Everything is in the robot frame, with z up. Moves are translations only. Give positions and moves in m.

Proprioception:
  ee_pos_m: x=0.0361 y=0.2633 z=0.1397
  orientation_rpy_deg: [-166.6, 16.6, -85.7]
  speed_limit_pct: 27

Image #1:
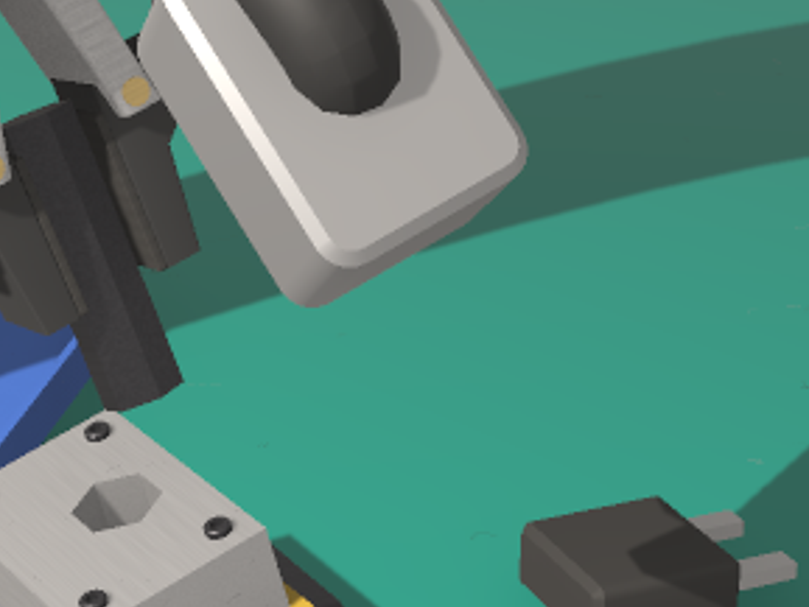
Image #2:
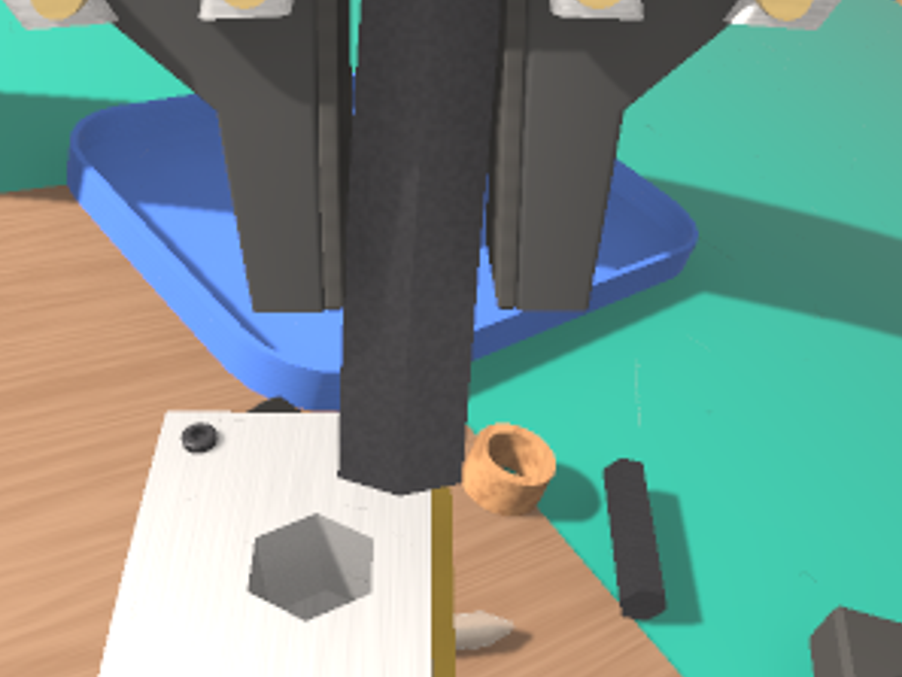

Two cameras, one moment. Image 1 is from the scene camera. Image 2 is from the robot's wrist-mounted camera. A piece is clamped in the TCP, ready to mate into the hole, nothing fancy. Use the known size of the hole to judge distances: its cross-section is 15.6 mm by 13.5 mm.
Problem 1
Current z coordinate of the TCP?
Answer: 0.1397
